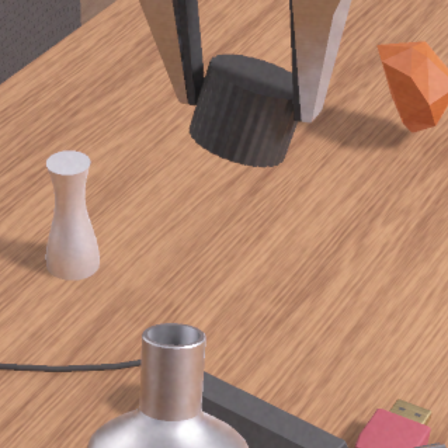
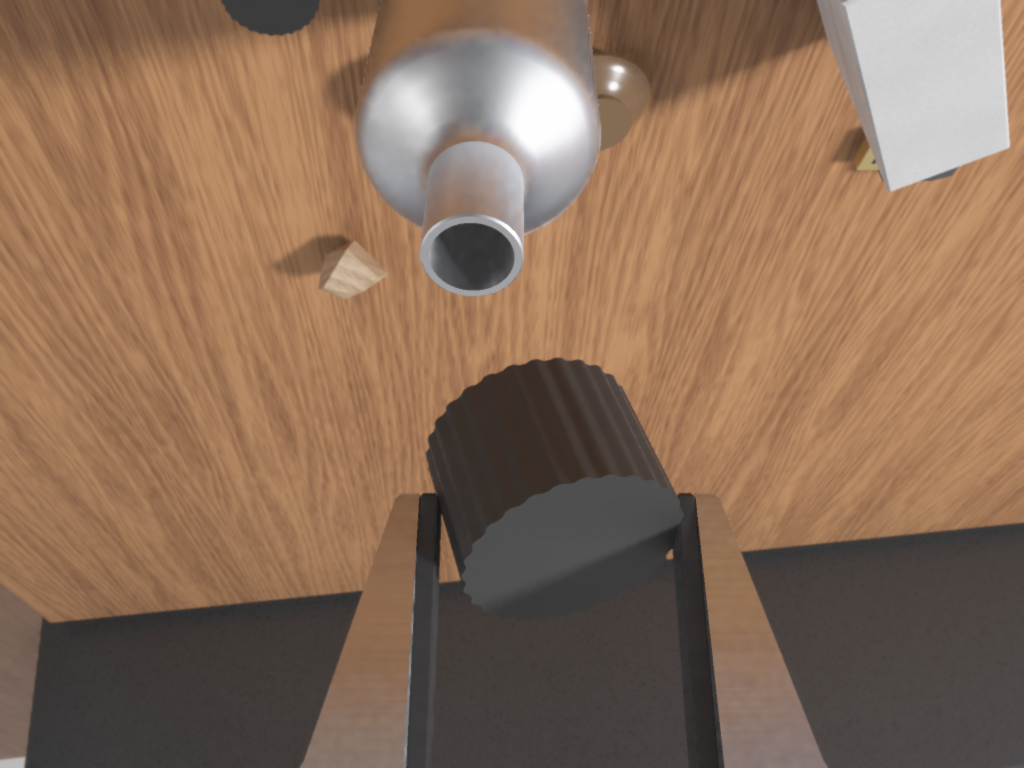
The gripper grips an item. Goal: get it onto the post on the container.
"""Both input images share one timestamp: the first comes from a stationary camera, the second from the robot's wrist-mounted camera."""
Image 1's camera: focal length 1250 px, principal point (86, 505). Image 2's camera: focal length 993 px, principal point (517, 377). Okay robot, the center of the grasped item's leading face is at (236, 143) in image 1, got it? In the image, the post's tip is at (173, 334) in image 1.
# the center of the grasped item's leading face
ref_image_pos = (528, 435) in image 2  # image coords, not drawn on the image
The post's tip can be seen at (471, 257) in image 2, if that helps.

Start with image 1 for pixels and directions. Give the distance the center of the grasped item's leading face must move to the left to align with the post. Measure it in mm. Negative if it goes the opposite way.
+11.4

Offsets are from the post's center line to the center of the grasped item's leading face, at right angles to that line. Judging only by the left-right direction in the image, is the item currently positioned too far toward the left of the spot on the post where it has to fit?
No

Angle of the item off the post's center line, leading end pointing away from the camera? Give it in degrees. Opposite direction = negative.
+8

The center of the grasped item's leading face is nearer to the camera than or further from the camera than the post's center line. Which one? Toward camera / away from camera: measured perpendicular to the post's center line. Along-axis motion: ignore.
further
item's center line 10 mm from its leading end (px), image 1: (251, 99)
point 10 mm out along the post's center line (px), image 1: (175, 293)
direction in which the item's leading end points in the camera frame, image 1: [-0.24, 0.75, 0.62]
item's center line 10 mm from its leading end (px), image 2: (557, 509)
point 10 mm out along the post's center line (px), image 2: (469, 303)
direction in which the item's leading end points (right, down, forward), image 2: [-0.28, -0.68, 0.68]
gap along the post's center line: 42.8 mm
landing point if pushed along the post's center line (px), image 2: (526, 197)
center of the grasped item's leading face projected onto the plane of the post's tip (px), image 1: (223, 327)

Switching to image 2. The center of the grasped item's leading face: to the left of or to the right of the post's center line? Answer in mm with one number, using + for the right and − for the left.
+7.3

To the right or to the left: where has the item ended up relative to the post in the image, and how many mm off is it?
To the right, 7.3 mm
